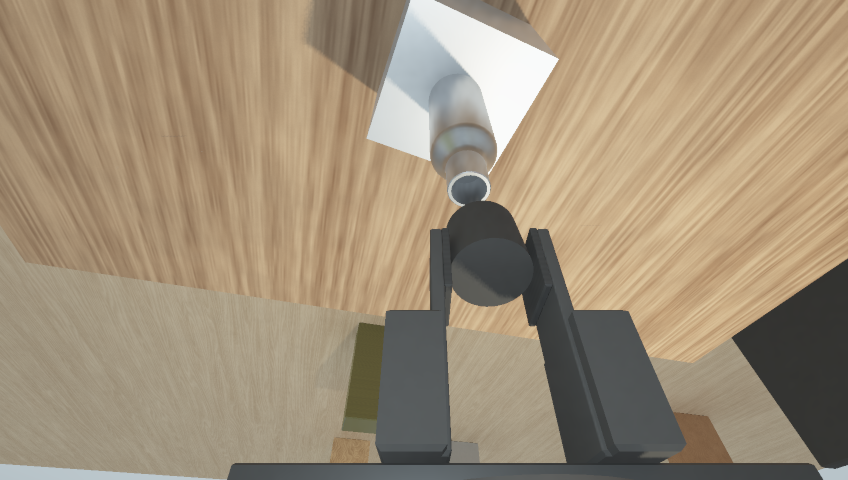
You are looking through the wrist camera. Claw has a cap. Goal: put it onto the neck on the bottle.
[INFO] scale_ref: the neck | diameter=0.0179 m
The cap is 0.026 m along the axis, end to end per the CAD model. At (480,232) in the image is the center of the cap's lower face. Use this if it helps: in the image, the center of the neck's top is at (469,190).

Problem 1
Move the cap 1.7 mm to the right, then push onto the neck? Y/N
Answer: No. That move goes the wrong way. Tilt the cap's rear end 2° to the left and 13° away from the viewer, pivoting on its leading end. Move the cap 1.7 mm to the left. Then push it straight on.

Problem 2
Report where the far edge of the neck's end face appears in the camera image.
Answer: (471,207)

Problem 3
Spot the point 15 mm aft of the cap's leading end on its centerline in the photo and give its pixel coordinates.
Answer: (486,254)

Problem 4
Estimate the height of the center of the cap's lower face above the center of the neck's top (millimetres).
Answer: 26.2

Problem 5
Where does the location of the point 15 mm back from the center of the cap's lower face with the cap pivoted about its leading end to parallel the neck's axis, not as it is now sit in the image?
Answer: (485,262)

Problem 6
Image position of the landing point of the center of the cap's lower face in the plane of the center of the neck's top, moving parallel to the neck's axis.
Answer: (473,189)

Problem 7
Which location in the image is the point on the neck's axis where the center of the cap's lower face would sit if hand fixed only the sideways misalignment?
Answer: (475,233)
